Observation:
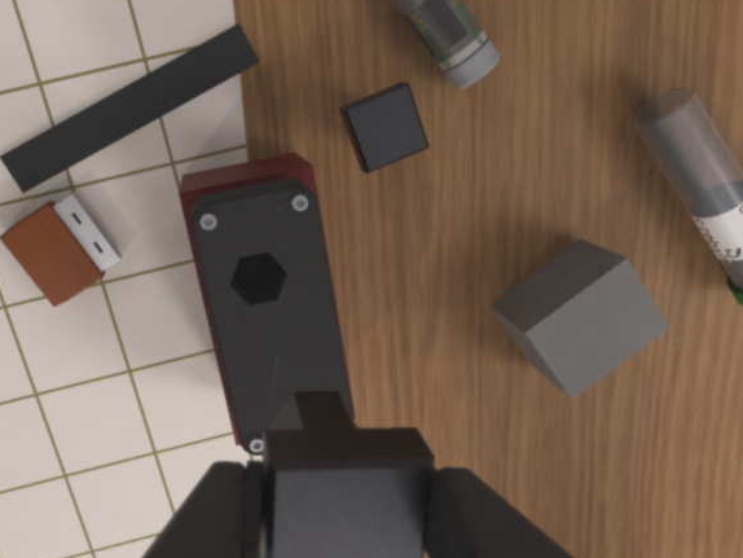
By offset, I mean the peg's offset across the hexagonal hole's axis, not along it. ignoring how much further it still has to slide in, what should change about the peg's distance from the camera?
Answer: make it closer
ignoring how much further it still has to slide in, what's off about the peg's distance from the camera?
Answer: it's too far
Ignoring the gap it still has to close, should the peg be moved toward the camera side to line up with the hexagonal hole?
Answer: Yes
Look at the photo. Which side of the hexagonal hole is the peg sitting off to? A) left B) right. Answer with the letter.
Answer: B
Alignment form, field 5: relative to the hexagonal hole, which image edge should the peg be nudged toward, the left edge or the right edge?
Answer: Left edge
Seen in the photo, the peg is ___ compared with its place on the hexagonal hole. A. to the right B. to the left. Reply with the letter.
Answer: A
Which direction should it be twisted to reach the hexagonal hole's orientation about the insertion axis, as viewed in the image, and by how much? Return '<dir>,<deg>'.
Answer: counterclockwise,13
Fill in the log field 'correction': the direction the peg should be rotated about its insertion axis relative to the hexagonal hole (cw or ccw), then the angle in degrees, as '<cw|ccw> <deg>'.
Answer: ccw 13
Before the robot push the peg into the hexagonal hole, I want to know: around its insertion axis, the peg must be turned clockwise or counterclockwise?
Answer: Counterclockwise
